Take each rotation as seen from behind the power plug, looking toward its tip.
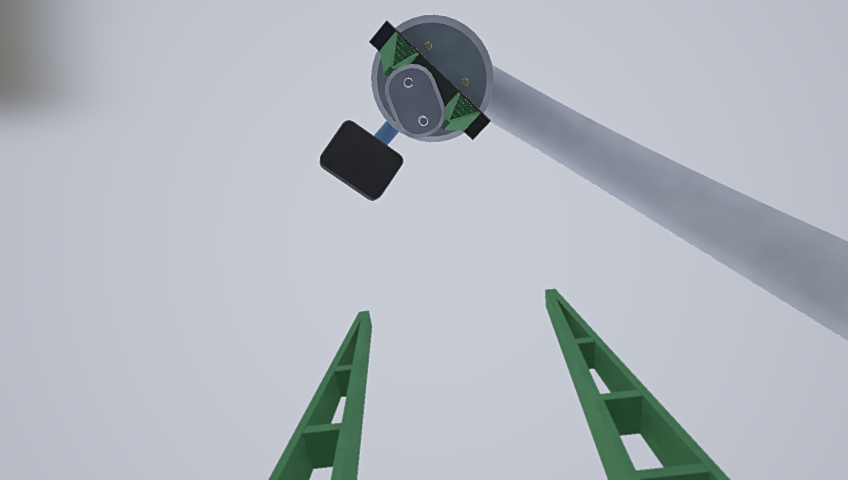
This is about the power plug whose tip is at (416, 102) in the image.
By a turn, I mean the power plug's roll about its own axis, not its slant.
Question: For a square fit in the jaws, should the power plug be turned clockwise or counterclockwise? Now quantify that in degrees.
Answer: 25.8 degrees clockwise

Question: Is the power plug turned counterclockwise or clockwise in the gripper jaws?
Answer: Counterclockwise
